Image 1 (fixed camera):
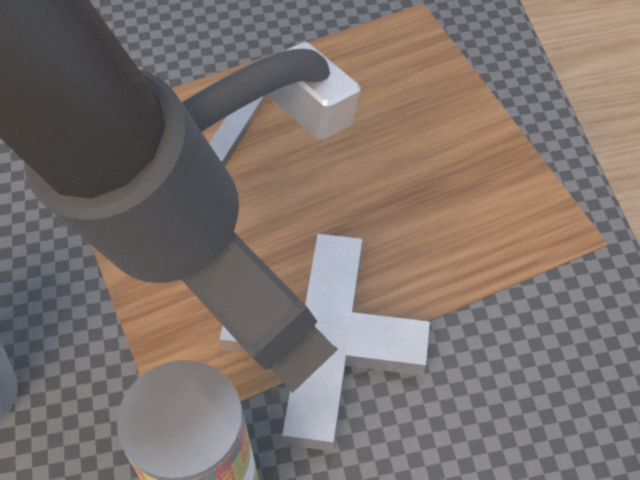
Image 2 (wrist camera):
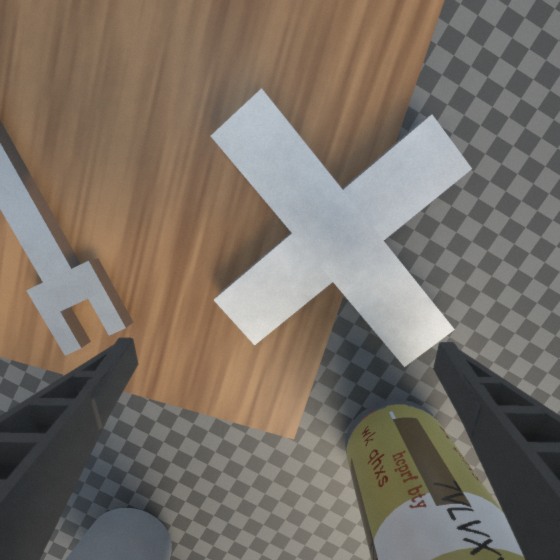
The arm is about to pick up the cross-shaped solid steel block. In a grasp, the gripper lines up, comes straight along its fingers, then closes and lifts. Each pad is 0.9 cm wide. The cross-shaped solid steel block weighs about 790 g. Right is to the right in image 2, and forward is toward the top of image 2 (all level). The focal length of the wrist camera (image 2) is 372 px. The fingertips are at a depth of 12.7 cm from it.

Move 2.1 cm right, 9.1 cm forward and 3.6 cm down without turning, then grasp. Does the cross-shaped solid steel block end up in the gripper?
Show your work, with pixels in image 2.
Open fingertips: [209, 96] and [472, 97]
Their height above the table: 2.6 cm
Way in: clear.
Between the pads: nothing. They close 1.0 cm short of it.
Answer: No
